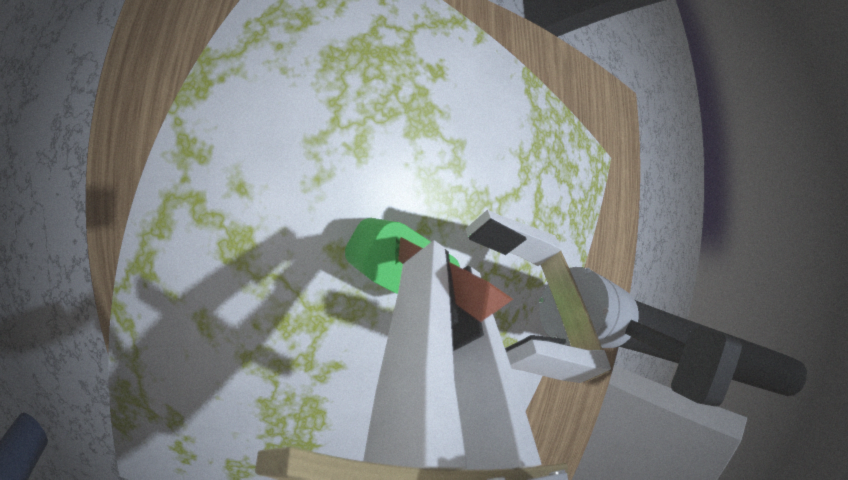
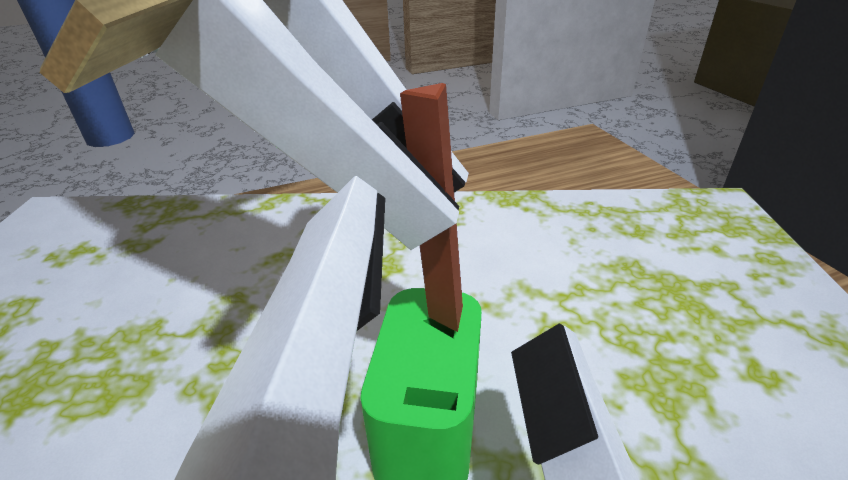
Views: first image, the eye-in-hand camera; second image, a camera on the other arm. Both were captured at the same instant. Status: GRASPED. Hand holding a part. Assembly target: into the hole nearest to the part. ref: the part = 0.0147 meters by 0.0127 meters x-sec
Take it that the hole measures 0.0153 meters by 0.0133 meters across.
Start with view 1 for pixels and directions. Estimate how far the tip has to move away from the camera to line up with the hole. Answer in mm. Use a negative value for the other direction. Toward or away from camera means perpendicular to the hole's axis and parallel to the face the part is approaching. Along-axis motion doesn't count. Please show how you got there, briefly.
View 1: tip at x=405, y=248, hole at x=402, y=251
View 2: tip at x=449, y=319, hole at x=444, y=322
Let g be the gap along the axis, d the offset away from view 1's camera, and s the offset downward in view 1
s ≈ -2.1 mm
In view 1 it looks 1.1 mm out along the axis: 0.43 g + 0.9 d + 0.01 s = 1.1
In view 2 it looks 1.0 mm out along the axis: 0.69 g - 0.72 d - 0.03 s = 1.0
Solving: g = 1.8 mm, d = 0.4 mm
=> -0.4
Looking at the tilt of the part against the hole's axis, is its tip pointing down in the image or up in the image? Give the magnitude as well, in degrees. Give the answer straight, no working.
up, 4 deg
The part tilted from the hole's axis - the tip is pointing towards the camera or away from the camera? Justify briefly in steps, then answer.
Tip at x=405, y=248
50 mm back along its center line: x=443, y=270
If it were straight, that would be at x=451, y=264
The difference has a component of 5.3 px towards the camera
At about 1.83 px/mm, that's 5.3 / 1.83 = 2.9 mm
Its tail end leans asin(2.9 / 50) = 3° that way, so its tip points away from the camera
=> away
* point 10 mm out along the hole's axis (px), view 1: x=409, y=253
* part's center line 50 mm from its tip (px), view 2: x=439, y=209
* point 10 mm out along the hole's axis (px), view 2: x=444, y=303
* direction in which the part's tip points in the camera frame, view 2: [0.10, 0.83, 0.55]
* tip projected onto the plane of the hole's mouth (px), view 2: x=449, y=322
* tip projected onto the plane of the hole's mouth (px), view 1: x=404, y=248
